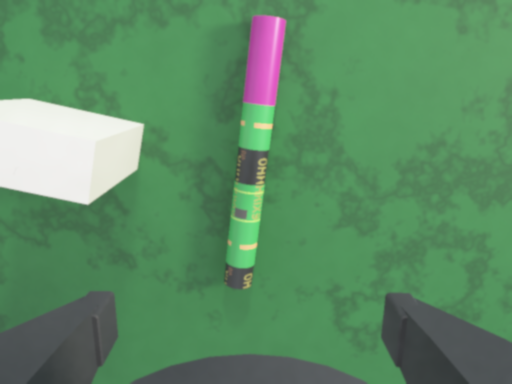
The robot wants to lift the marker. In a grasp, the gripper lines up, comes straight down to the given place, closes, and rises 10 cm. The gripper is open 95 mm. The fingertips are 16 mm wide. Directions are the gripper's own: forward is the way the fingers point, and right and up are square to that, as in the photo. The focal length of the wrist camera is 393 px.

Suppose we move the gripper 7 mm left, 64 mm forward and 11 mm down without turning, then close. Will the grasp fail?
Yes
